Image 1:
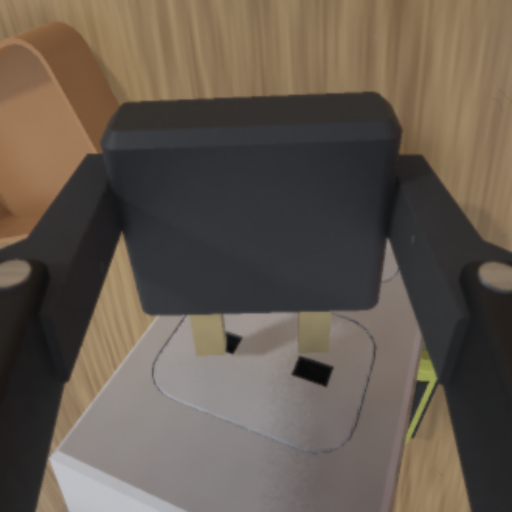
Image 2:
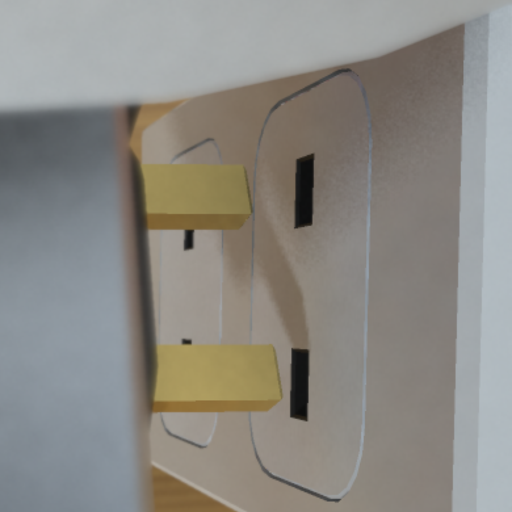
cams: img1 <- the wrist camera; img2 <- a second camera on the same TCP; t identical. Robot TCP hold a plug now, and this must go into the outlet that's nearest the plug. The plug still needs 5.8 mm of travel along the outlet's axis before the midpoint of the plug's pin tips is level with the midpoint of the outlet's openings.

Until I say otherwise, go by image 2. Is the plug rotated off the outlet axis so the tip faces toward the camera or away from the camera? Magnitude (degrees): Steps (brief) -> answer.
Tip at (259, 284)
10 mm back along its center line: (171, 285)
If it were straight, that would be at (169, 283)
The difference has a component of 1.5 px toward the camera
At about 2.22 px/mm, that's 1.5 / 2.22 = 0.7 mm
Its rear end leans asin(0.7 / 10) = 4° that way, so its tip points away from the camera
Answer: Away, 4°
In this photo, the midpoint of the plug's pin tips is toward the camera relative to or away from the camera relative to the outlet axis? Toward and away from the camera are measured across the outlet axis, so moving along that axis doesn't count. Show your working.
Image 2: tip at (259, 284), outlet at (301, 287)
Image 1: tip at (262, 348), outlet at (266, 355)
Let g be the gap along the axis, d the offset away from image 2's camera, and s the offset downward in image 2
s ≈ -0.2 mm
In image 2 it looks 4.5 mm out along the axis: 0.94 g + 0.34 d = 4.5
In image 1 it looks 1.4 mm out along the axis: 0.63 g + 0.72 d + 0.29 s = 1.4
Solving: g = 5.9 mm, d = -3.2 mm
Answer: Toward
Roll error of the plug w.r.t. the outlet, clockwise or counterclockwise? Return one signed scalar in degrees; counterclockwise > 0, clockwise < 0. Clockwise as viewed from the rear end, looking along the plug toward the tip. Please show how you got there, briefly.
Across its tip, its midline runs from (241, 173) to (278, 405)
Matched to the outlet, that would run from (259, 157) to (259, 411)
So it's rolled about 22° counterclockwise
Answer: 22
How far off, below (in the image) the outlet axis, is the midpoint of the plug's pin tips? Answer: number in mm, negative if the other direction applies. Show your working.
Tip at (259, 284), outlet at (301, 287)
Gap along the axis ≈ 5.8 mm
Pushed straight in, it lands at (311, 285)
Its miss has a component of 2.2 px up in the image
Scale that way ≈ 8.86 px/mm
Offset = 2.2 / 8.86 = 0.2 mm
Answer: -0.2
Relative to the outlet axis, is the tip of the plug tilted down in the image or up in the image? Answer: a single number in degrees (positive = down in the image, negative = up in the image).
-1
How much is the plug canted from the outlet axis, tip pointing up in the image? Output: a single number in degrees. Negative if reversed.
1
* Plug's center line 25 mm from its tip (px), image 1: (257, 265)
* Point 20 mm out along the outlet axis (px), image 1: (267, 291)
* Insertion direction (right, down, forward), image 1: [0.00, 0.84, 0.54]
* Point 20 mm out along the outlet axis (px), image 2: (126, 284)
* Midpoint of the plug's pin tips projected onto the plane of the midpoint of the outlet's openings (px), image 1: (261, 365)
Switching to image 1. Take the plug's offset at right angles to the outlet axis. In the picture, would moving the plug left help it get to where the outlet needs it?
No
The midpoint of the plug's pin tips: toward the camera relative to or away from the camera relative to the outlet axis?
Toward
